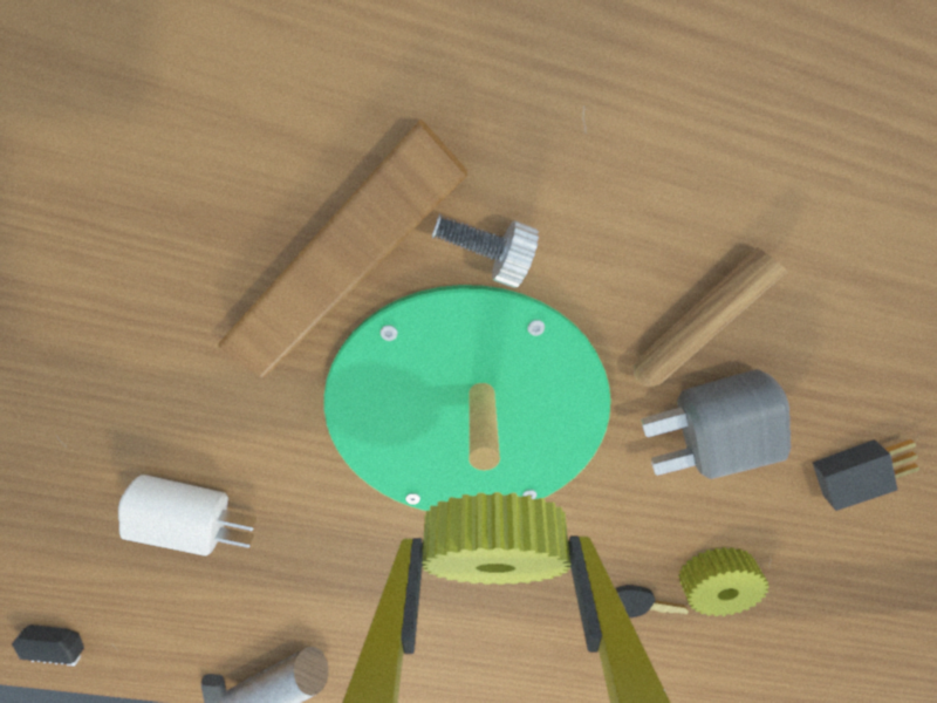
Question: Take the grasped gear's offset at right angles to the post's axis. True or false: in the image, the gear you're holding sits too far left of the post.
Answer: False
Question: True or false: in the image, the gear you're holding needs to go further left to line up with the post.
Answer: True
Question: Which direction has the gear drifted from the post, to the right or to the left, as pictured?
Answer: It has drifted to the right.
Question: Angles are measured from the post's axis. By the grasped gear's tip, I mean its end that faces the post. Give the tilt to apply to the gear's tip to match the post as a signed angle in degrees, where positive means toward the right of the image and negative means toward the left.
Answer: -2°
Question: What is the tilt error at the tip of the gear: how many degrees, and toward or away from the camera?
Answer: 21° toward the camera
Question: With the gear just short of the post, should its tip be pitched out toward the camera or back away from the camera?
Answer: Back away from the camera
